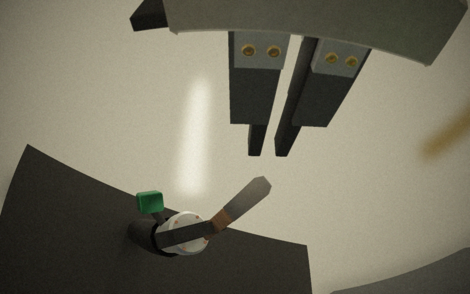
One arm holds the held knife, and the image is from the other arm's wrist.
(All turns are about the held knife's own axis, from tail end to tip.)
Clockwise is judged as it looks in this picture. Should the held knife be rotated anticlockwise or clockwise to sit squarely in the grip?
clockwise
